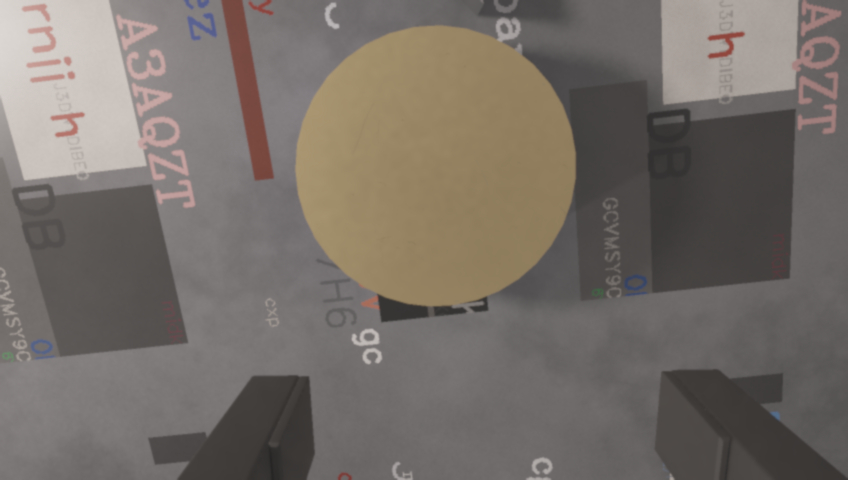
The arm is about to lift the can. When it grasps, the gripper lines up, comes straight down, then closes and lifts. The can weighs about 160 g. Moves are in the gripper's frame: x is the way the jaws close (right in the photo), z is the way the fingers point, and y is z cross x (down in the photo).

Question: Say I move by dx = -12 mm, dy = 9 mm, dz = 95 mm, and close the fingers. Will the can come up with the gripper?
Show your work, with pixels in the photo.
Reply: Open fingertips: (332, 298) and (517, 295)
Their height above the table: 12 mm
Way in: clear.
The fingers overlap it by 23 mm from their tips.
They only catch its edge, so the first finger pushes it aside.
Answer: No

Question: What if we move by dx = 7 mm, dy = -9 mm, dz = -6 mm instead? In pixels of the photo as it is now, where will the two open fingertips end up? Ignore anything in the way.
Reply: (343, 388) and (715, 383)

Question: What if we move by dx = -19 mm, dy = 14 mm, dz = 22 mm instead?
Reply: (256, 419) and (535, 416)

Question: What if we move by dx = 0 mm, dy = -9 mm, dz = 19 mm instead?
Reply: (324, 333) and (624, 329)

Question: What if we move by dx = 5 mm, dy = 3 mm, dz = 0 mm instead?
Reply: (338, 427) and (681, 422)

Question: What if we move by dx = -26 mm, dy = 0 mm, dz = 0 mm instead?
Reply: (181, 416) and (524, 412)

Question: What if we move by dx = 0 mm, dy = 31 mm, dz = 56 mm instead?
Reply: (355, 409) and (576, 406)
